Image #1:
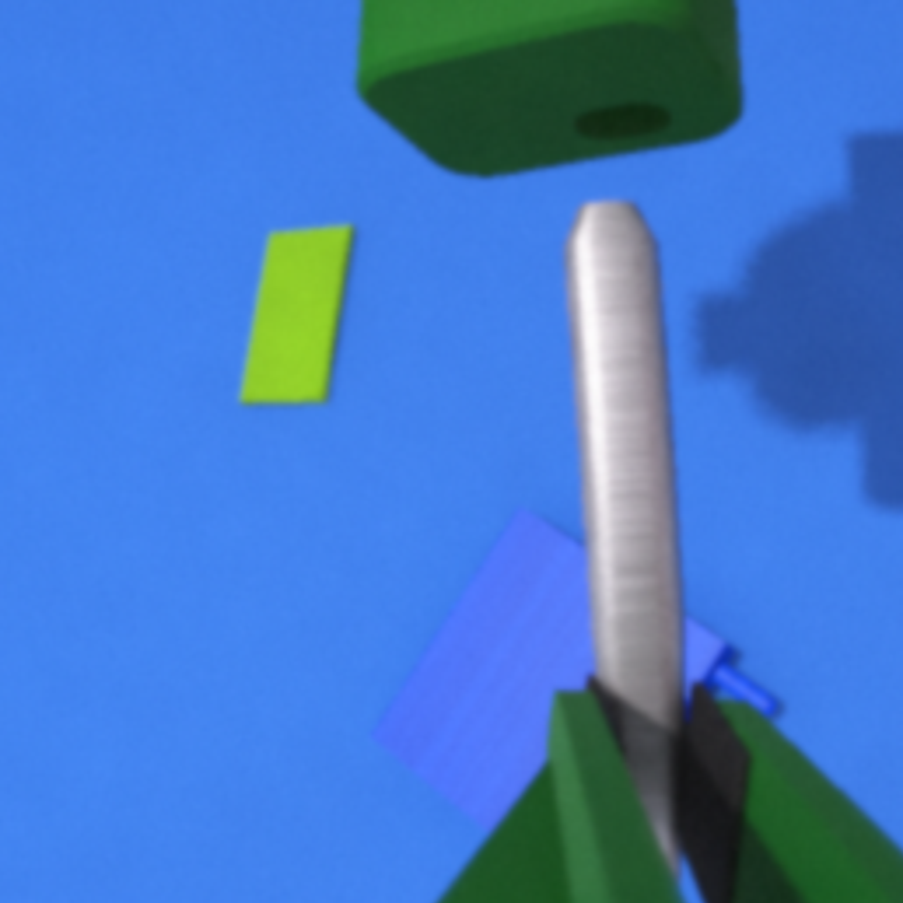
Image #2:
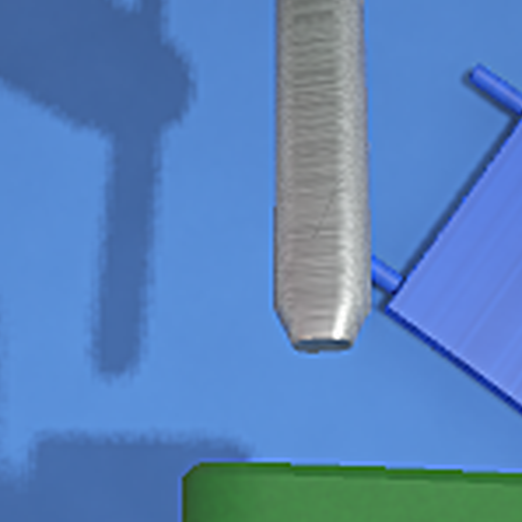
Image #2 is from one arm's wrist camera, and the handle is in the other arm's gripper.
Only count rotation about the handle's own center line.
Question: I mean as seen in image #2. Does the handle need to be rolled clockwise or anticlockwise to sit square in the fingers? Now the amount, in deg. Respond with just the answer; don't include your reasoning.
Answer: Anticlockwise, 7.8°
